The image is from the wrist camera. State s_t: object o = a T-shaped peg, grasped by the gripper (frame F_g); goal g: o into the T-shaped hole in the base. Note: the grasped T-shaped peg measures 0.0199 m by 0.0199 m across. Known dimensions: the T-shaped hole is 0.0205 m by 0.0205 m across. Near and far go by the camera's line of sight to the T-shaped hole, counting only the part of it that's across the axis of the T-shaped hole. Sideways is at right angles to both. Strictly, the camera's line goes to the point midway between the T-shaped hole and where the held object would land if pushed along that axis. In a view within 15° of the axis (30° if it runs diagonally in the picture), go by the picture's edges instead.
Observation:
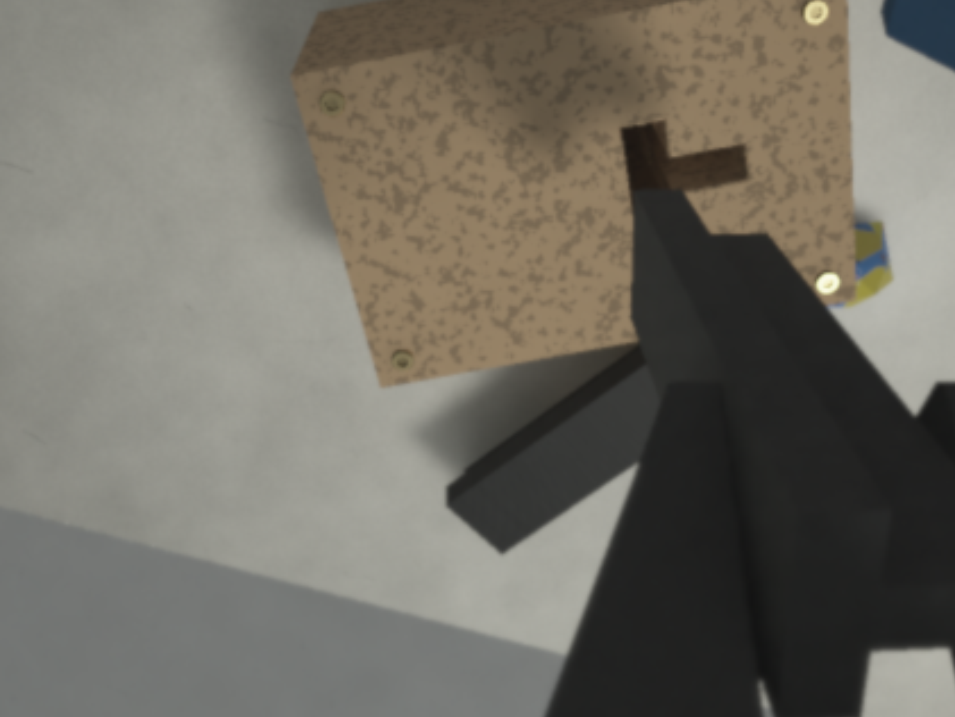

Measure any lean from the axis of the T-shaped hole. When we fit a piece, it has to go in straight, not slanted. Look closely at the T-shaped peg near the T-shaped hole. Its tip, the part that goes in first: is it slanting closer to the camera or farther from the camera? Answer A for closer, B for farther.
B
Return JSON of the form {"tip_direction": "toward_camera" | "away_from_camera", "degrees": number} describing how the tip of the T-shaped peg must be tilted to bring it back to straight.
{"tip_direction": "toward_camera", "degrees": 5.9}
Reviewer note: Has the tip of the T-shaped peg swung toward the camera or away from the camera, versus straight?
The tip has swung 5.9° away from the camera.
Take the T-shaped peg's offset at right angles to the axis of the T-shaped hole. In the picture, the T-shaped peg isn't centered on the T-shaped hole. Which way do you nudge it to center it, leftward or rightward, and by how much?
Rightward, 4 mm
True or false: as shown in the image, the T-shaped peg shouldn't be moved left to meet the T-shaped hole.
True
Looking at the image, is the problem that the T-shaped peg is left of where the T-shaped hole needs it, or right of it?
It's left of it.
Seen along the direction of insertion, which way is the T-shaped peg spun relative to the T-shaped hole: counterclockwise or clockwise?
It's spun clockwise.
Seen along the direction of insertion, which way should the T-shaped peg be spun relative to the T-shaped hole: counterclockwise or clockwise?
It should be spun counterclockwise.
